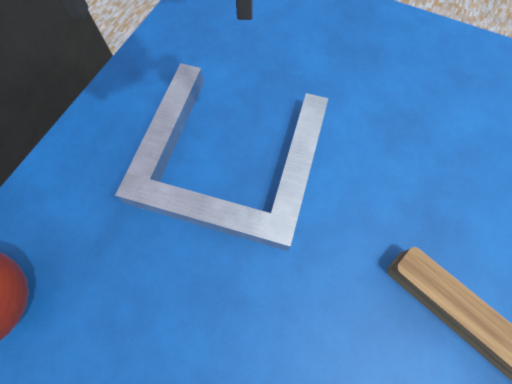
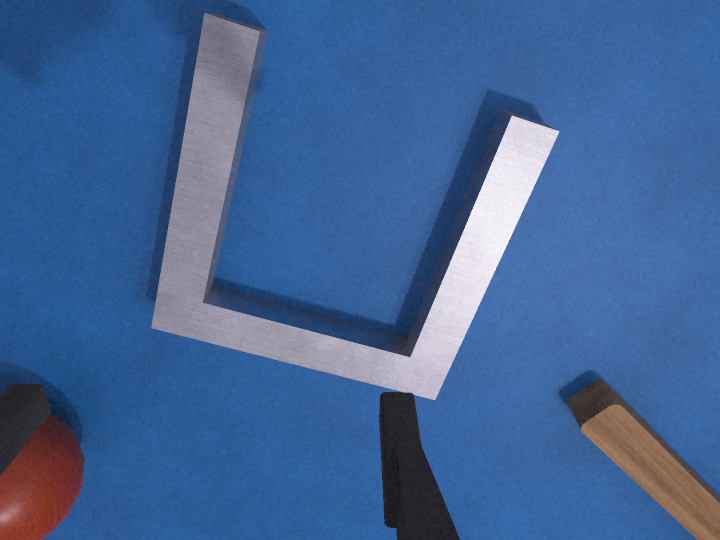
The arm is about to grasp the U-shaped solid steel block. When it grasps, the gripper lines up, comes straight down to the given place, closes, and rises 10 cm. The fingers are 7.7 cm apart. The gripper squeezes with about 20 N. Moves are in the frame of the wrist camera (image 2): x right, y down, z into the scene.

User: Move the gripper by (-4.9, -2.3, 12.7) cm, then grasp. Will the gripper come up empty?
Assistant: Yes.

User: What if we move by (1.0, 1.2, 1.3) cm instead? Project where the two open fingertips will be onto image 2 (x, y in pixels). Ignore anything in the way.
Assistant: (118, 433) and (416, 439)

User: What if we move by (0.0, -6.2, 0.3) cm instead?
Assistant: (56, 133) and (379, 142)
